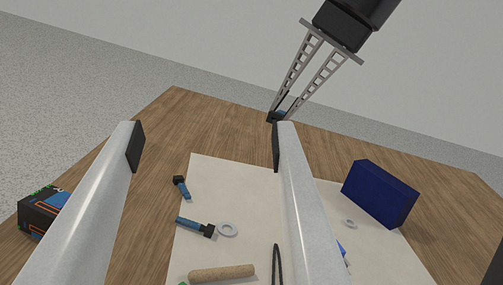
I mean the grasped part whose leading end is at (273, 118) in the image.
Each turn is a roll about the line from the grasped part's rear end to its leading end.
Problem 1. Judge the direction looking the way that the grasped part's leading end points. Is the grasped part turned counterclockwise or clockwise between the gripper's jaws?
Clockwise
